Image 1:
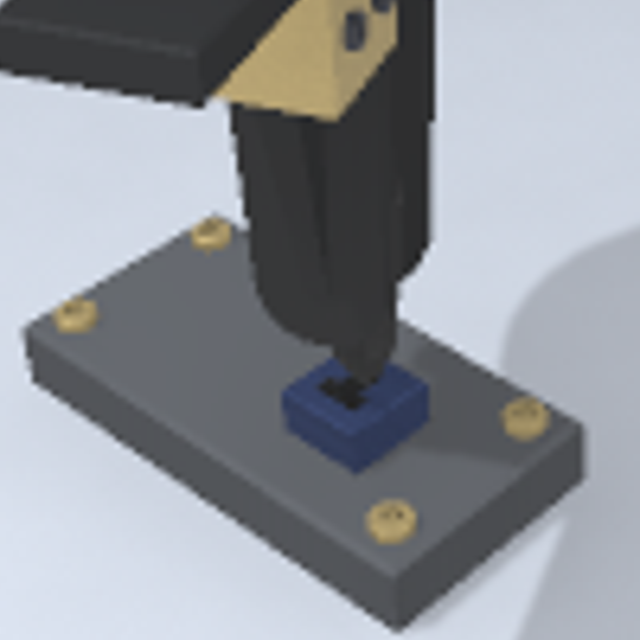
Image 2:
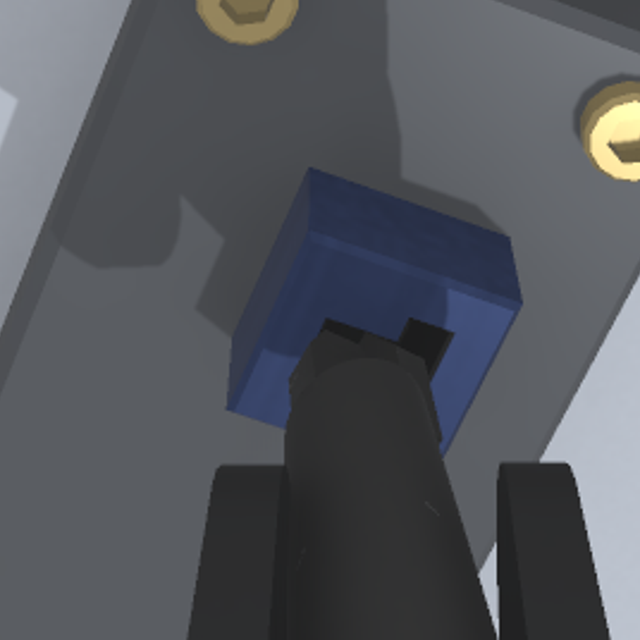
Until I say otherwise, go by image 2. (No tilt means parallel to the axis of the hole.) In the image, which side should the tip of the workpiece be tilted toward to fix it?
Right
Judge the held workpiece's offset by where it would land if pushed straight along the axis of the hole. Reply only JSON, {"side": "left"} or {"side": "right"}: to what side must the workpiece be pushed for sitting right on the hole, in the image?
{"side": "right"}
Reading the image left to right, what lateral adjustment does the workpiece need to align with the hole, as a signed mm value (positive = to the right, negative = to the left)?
+1.7 mm
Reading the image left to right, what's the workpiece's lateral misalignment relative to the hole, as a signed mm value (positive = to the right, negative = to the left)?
-1.7 mm
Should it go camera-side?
No.
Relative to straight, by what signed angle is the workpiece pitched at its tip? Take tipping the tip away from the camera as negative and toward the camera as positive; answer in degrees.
-4°
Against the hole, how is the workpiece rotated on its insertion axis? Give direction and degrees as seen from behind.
Clockwise 7°
